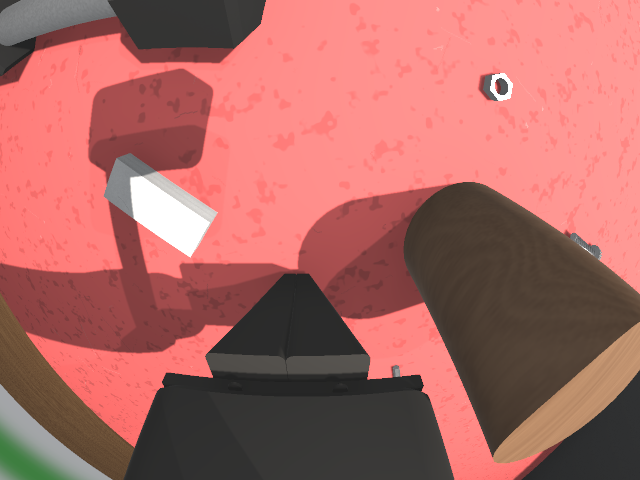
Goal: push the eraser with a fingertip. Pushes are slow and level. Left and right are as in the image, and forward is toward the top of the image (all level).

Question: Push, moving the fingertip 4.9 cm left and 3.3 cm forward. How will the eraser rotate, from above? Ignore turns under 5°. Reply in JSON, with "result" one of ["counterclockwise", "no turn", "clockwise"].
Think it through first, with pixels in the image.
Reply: The push goes from (297, 285) to (198, 231).
In the image, it goes mostly left.
The center of mass is at (157, 203).
The push's line passes through the center of mass.
Pushing left, through the center of mass, slides it with almost no turn.
Answer: {"result": "no turn"}
